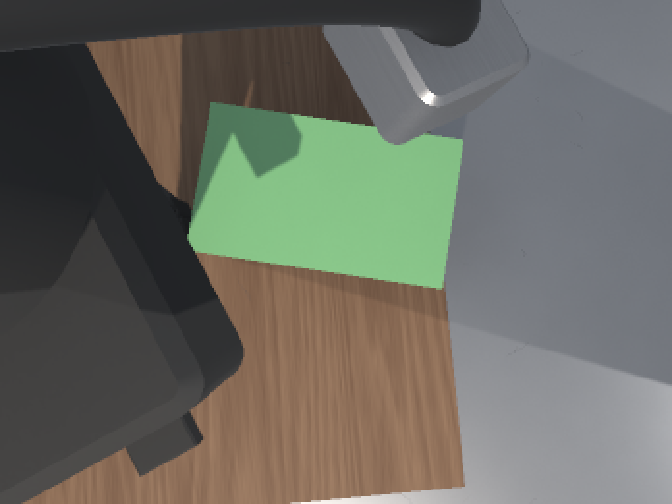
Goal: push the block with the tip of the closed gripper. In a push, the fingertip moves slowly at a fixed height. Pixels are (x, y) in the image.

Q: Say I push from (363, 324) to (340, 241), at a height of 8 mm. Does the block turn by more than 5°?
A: No.
